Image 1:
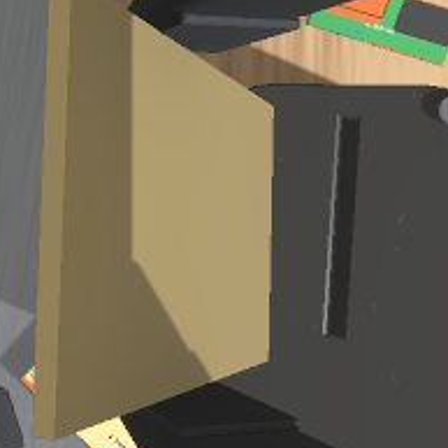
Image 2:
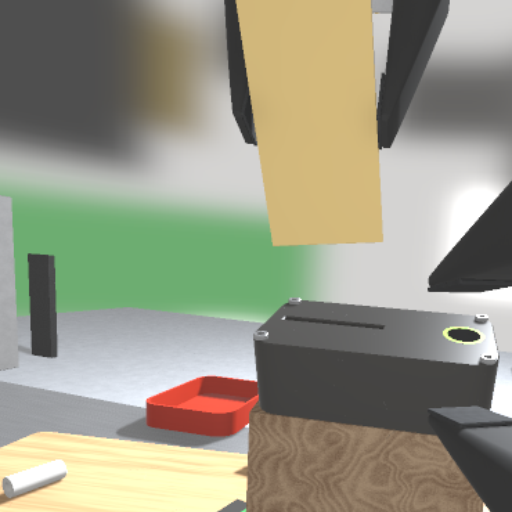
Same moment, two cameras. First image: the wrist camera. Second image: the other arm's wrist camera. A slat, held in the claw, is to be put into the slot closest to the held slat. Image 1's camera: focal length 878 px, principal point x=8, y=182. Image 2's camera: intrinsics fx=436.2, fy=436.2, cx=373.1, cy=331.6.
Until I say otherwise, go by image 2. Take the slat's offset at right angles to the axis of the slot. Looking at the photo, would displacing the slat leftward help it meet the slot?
No
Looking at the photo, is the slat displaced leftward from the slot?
Yes
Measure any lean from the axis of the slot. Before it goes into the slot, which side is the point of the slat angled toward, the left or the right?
It's angled toward the right.
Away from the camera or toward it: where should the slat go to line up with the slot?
Away from it
